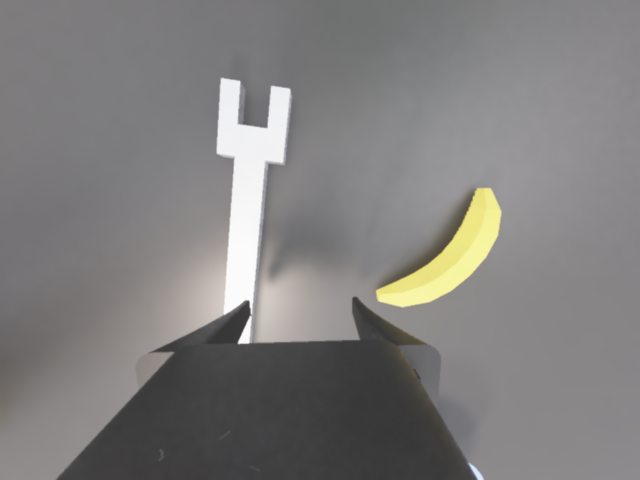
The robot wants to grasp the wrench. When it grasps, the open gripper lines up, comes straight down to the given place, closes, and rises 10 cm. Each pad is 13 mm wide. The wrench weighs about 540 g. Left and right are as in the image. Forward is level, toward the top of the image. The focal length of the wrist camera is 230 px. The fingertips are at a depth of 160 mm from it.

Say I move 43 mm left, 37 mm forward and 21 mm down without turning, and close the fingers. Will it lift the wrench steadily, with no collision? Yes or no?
Yes

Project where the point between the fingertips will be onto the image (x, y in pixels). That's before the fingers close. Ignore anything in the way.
(245, 248)

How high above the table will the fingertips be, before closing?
8 mm
